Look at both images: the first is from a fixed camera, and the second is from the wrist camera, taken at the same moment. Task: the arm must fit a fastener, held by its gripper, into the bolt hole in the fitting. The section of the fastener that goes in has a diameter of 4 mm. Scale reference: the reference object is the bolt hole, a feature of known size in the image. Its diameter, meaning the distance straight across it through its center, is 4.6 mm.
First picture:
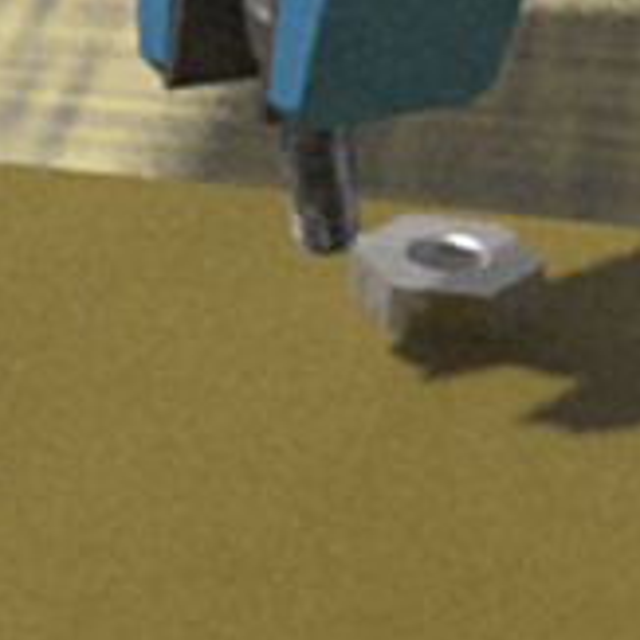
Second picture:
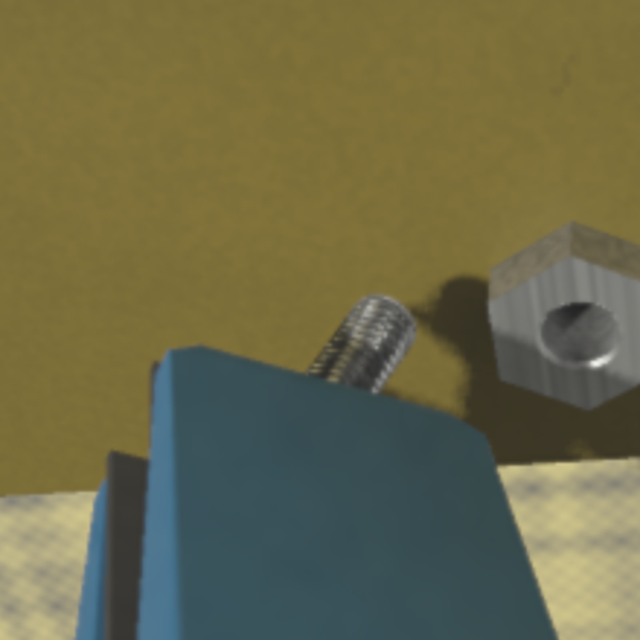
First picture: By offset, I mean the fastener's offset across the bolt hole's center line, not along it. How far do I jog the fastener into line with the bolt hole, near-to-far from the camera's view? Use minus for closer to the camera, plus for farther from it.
+9.6 mm
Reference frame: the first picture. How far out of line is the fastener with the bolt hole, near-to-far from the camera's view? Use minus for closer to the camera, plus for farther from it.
-9.6 mm
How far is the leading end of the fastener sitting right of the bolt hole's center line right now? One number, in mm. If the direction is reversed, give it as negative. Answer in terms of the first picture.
-7.1
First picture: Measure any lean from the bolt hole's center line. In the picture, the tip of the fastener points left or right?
right
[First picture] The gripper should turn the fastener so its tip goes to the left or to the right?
So the tip goes to the left.
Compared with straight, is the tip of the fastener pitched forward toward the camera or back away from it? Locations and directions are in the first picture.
The tip is pitched back away from the camera.
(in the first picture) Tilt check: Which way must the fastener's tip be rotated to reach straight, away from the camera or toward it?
The tip must be rotated 18.0° toward the camera.
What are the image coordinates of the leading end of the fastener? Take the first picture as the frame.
[327, 234]
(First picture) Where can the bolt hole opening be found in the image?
[446, 253]
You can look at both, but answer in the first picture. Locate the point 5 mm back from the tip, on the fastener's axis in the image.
[320, 170]
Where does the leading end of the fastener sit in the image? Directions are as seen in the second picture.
[386, 322]
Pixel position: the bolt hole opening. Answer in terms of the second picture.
[579, 335]
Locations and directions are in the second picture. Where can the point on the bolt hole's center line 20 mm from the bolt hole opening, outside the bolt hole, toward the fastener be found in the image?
[569, 583]
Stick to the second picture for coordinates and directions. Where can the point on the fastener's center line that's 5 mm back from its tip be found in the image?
[348, 373]
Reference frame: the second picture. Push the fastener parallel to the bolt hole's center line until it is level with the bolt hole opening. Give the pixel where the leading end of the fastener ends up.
[394, 263]
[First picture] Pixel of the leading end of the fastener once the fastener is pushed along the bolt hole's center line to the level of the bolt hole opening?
[323, 315]
